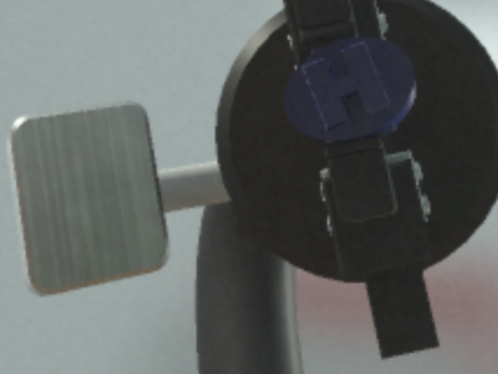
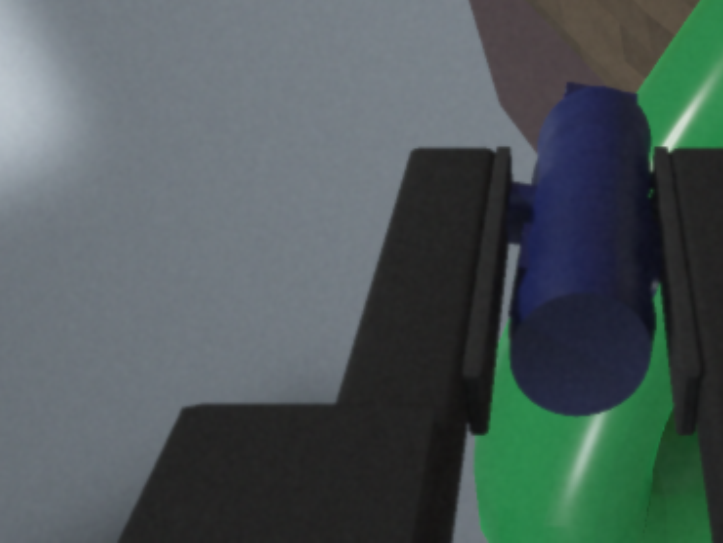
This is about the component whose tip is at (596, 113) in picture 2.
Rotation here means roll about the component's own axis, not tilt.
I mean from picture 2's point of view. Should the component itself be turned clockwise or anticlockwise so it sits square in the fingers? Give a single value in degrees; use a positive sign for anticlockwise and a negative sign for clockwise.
9.6

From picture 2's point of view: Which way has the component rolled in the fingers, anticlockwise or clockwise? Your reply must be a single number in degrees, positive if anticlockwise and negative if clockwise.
-9.6

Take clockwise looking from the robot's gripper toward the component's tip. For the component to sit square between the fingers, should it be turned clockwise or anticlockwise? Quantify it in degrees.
9.6 deg anticlockwise

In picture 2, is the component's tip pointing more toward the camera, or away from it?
away
